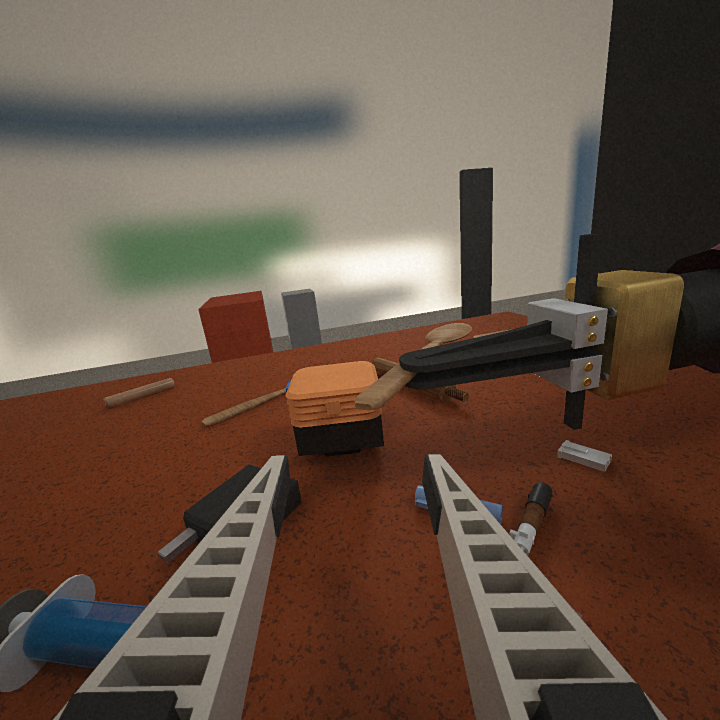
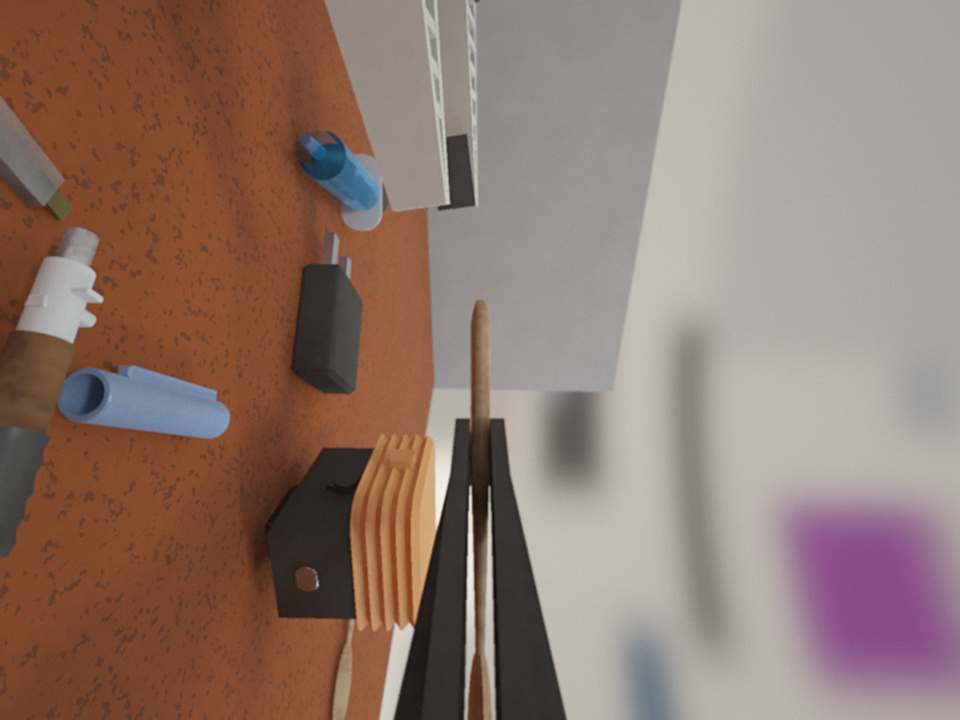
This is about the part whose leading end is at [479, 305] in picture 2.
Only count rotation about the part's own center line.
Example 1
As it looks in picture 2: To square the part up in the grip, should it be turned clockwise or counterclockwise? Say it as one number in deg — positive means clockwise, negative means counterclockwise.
-4.1
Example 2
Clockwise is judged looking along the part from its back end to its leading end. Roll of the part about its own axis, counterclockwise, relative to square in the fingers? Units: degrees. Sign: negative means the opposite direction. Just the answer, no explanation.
-4.1
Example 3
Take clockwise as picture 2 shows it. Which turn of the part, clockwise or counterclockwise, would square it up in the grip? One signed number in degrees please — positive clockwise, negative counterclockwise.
-4.1
